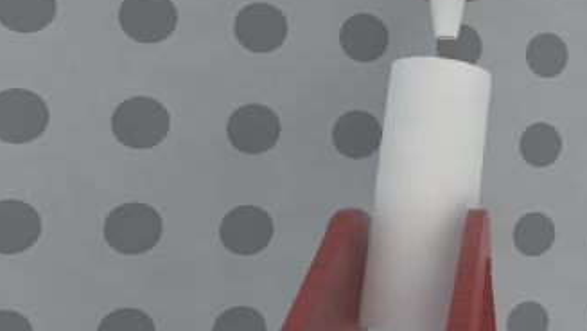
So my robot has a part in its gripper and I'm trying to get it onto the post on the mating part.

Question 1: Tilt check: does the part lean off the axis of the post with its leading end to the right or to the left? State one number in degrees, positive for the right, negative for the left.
+4.8

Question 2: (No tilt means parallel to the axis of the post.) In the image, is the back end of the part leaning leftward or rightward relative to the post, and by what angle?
Leftward, 4.8°

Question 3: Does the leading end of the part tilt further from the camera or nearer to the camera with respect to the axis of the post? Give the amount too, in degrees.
5.0° further

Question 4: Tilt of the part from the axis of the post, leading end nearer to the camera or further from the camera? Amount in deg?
5.0° further
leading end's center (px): (442, 70)
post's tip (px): (446, 37)
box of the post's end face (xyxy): [435, 35, 457, 39]
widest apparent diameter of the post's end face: 22 px
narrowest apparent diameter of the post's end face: 4 px
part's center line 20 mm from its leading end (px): (428, 186)
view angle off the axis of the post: 78.5°
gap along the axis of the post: 6.0 mm
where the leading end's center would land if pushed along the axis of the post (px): (443, 35)
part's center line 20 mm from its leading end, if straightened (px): (438, 188)
